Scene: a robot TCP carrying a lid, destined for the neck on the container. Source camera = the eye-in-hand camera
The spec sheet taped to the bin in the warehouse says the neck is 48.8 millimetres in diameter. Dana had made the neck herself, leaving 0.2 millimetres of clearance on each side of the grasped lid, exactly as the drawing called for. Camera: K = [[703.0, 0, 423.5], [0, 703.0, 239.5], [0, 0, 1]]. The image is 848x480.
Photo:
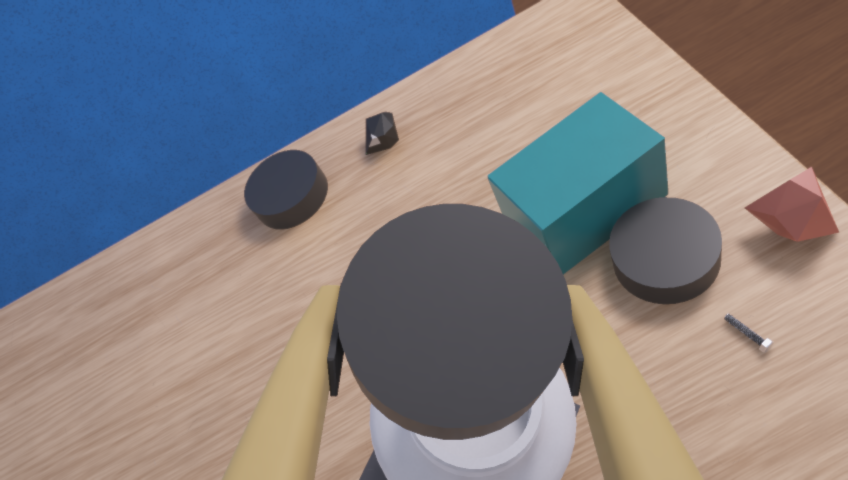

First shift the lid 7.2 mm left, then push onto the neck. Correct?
No. That move goes the wrong way. Swing the lid's back end 2 degrees left and 2 degrees up in the image, pivoting on its leading end. Move the lid 7.2 mm right. Then guide it straight on.
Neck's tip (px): (473, 398)
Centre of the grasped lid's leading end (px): (451, 330)
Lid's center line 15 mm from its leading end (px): (454, 311)
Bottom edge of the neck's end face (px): (476, 468)
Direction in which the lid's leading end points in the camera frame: [0.00, 0.40, 0.91]

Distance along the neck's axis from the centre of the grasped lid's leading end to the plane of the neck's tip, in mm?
Unclear when looking along the axis: probably 63 to 89 mm. A look from the side would help.
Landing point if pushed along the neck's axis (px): (453, 399)
